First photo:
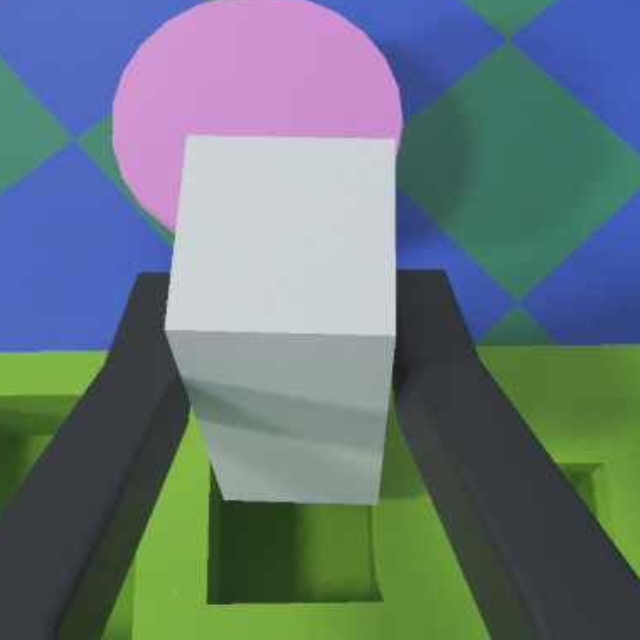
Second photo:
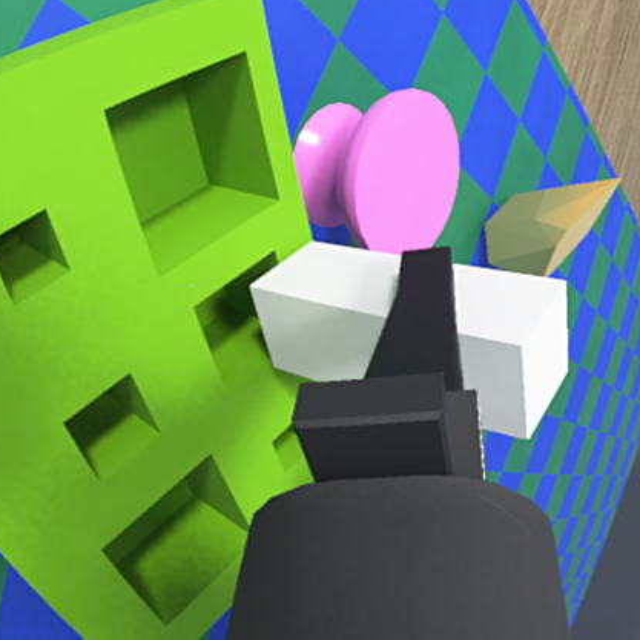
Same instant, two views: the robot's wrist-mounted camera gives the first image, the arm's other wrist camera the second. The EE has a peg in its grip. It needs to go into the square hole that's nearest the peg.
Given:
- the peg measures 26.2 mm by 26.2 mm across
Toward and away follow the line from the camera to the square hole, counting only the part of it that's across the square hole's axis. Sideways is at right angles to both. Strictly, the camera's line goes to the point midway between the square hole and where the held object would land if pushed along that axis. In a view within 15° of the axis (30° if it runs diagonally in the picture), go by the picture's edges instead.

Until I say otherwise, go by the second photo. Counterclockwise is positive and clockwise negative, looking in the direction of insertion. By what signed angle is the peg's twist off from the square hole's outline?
-3°

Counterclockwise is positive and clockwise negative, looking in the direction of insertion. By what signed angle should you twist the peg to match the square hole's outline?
+3°

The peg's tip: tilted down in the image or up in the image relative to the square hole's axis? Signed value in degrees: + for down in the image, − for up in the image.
5

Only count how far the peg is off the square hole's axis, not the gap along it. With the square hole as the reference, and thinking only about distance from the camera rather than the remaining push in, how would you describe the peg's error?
Further from the camera than the target

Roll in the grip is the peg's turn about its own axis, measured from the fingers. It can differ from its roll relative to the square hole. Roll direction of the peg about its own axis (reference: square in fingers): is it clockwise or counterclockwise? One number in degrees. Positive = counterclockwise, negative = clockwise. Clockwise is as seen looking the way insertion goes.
-3

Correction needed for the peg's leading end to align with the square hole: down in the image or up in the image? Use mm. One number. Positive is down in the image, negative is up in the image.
9.2

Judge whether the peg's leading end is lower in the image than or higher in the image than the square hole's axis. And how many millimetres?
higher, 9.2 mm

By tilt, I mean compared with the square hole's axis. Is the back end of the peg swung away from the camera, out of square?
Yes

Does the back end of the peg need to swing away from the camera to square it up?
No
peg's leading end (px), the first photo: x=303, y=426
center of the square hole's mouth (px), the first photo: x=294, y=510
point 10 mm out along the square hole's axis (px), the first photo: x=294, y=500
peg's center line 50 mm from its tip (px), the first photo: x=293, y=313
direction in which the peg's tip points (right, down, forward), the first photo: [0.03, 0.54, 0.84]
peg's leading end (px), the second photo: x=292, y=303
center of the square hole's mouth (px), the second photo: x=250, y=322
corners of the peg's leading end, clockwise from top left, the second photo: x=249, y=286, x=311, y=241, x=329, y=318, x=274, y=367
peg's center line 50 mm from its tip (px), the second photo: x=449, y=339
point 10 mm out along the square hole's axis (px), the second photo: x=275, y=333
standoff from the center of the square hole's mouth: 2.4 mm
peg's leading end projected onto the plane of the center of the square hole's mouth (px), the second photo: x=286, y=301
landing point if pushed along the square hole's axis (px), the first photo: x=303, y=429
